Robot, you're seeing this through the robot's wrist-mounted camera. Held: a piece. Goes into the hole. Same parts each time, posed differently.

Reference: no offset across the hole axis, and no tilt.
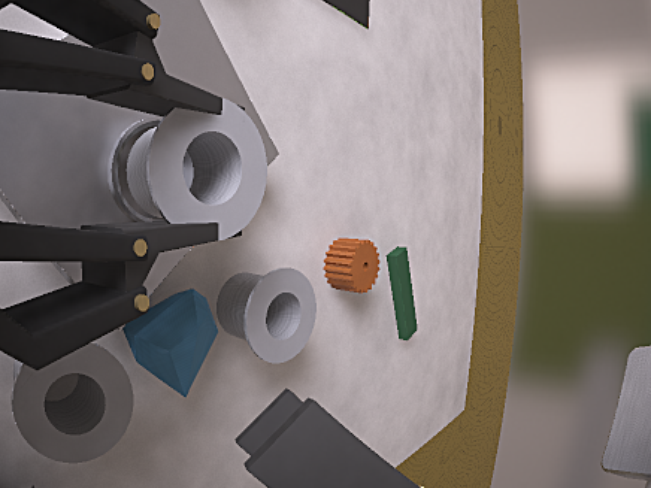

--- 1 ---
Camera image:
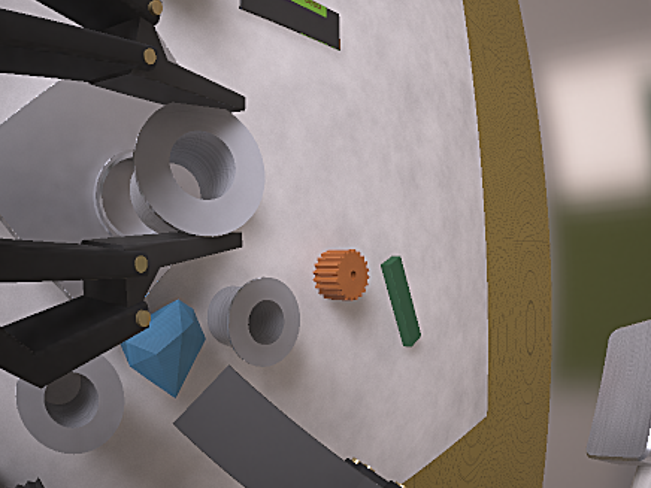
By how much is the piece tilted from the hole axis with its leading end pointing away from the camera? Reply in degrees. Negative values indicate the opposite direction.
3

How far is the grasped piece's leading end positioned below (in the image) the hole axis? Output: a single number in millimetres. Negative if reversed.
2.1

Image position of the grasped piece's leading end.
(172, 192)

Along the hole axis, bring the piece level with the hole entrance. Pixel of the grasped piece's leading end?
(143, 200)

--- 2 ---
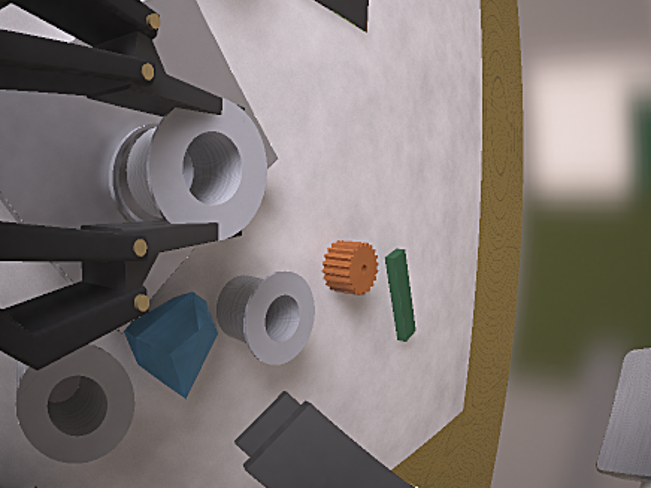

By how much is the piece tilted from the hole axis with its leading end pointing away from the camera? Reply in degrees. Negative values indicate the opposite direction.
0

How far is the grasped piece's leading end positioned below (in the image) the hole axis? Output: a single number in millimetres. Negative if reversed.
-2.3

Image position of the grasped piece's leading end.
(167, 171)

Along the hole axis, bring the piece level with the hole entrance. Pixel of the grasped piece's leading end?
(159, 172)

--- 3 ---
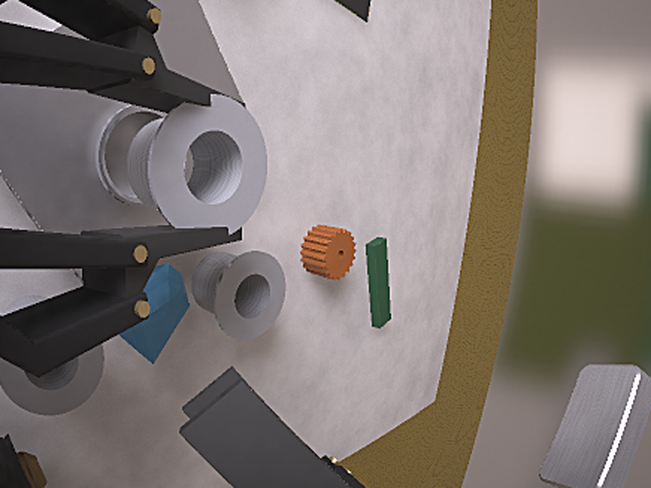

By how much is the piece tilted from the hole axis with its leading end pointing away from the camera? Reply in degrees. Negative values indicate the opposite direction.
-1

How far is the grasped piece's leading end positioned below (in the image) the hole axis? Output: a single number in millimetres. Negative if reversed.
3.2

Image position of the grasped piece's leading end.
(167, 164)

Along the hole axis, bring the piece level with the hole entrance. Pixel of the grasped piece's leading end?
(145, 162)

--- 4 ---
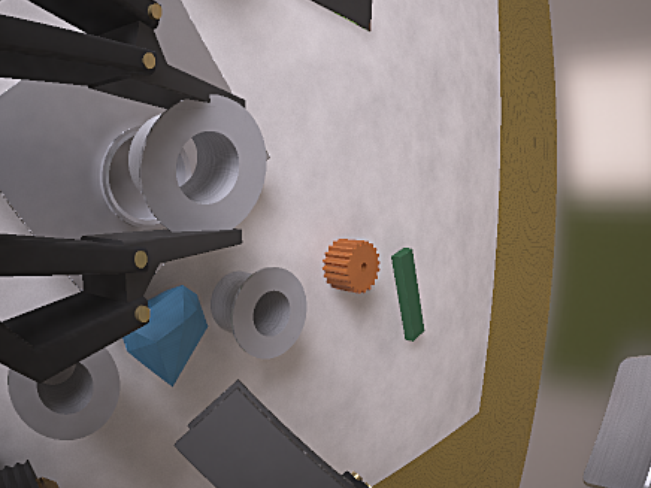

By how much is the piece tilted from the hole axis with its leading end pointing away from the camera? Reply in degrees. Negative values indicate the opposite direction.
2

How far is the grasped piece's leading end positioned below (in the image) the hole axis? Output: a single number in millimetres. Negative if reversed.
-6.3

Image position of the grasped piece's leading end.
(170, 158)

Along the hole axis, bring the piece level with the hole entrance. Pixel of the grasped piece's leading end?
(152, 161)

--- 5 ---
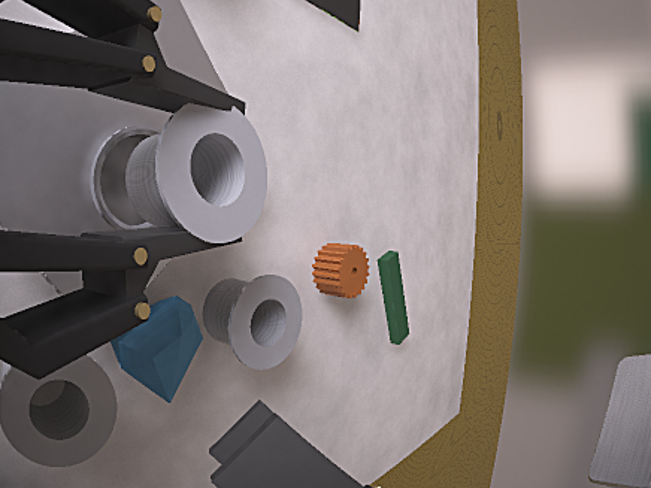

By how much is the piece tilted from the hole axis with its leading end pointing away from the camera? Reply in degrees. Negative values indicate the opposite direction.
-6

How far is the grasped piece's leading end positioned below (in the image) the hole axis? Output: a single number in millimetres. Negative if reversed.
0.6

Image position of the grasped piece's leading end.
(165, 180)

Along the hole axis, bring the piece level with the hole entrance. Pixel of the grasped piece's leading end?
(152, 181)
